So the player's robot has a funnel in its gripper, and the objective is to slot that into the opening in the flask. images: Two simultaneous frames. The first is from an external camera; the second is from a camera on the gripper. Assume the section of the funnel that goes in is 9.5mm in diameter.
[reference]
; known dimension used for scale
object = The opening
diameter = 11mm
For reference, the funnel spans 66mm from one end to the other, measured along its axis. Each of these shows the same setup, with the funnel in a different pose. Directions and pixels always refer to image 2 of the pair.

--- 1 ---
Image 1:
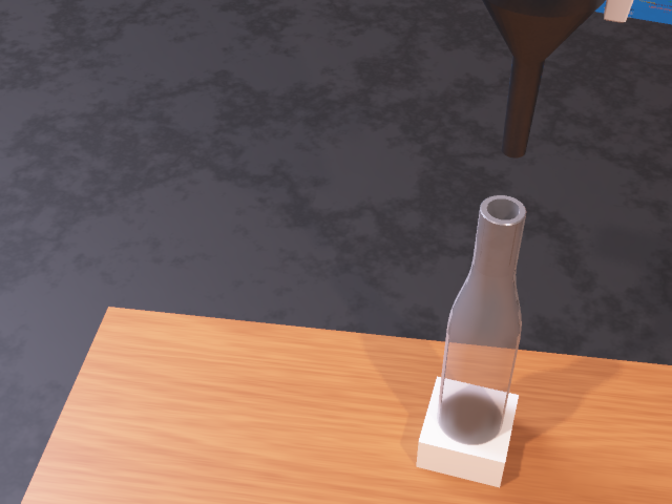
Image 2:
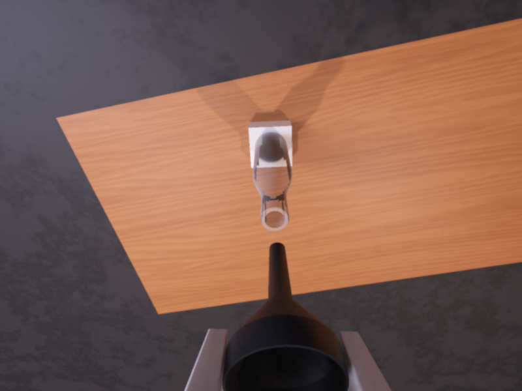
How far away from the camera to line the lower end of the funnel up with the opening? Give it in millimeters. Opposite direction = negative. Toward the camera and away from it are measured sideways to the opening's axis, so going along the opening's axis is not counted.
-1

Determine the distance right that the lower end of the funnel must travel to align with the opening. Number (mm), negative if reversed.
0

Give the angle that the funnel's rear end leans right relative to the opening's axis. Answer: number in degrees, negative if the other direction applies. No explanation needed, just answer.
0
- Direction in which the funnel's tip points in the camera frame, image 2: [0.00, -0.48, 0.88]

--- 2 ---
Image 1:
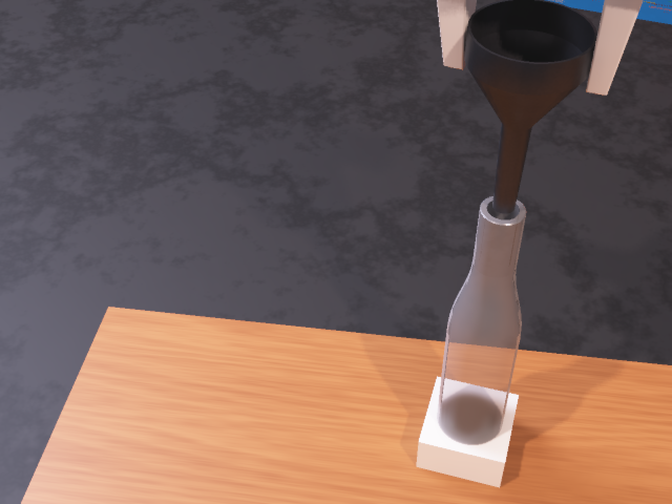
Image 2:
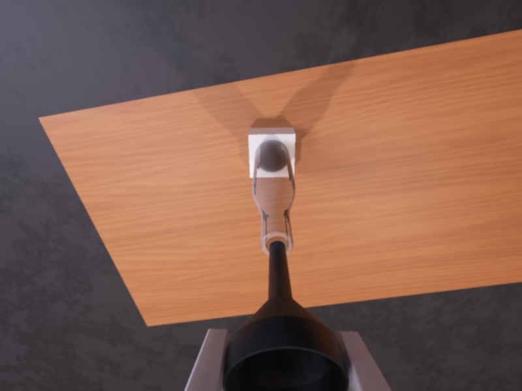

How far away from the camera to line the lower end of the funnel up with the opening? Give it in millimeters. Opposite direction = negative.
0

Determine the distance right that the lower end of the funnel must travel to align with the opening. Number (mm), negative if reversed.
0

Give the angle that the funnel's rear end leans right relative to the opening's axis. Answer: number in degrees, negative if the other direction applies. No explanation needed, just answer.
0
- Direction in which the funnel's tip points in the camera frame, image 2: [0.00, -0.49, 0.87]
